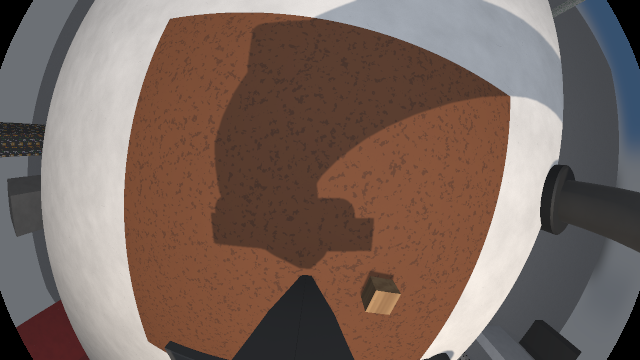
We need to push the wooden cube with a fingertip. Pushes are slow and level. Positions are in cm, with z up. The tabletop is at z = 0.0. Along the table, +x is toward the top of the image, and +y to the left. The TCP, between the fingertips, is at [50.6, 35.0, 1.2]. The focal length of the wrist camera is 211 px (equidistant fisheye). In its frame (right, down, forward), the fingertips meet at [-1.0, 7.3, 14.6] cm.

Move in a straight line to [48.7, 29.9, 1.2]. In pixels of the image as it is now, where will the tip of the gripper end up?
[371, 294]

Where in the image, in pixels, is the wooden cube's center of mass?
[379, 295]

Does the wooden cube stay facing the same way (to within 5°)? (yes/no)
yes
